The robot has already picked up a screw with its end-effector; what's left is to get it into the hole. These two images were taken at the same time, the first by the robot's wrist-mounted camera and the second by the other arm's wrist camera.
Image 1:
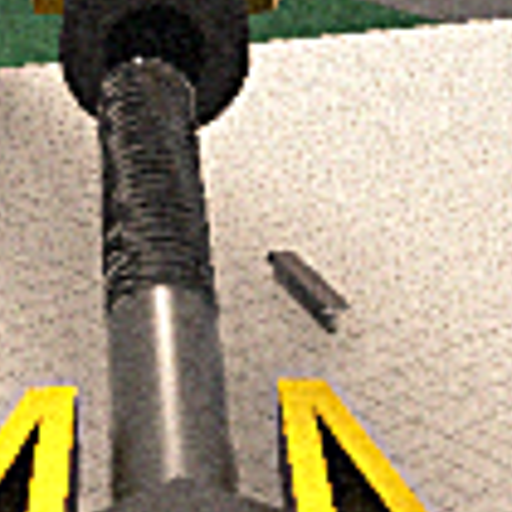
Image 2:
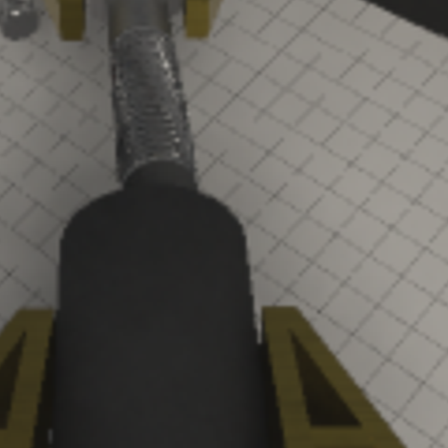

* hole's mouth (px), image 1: (155, 54)
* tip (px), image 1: (145, 97)
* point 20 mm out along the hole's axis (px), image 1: (156, 118)
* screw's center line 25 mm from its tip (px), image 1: (155, 226)
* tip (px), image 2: (159, 191)
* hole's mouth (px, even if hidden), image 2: (153, 247)
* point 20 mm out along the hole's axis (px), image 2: (149, 145)
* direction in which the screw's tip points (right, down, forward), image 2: [0.09, 0.54, -0.84]
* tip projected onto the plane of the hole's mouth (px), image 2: (162, 251)
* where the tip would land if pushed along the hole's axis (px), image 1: (145, 60)
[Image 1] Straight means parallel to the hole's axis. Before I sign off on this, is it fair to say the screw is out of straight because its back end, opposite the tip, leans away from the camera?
Yes
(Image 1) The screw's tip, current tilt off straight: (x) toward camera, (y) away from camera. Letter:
x
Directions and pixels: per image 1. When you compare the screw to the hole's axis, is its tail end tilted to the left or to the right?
right
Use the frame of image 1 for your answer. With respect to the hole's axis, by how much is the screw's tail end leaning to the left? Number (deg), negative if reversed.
-2.5
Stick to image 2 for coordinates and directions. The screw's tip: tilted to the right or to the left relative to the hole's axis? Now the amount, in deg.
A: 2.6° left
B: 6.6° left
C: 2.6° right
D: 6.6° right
C
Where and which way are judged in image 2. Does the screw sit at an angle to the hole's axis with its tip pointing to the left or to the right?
right
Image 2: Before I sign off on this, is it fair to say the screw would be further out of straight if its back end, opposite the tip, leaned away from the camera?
Yes
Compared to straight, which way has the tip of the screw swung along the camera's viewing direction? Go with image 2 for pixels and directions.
Toward the camera
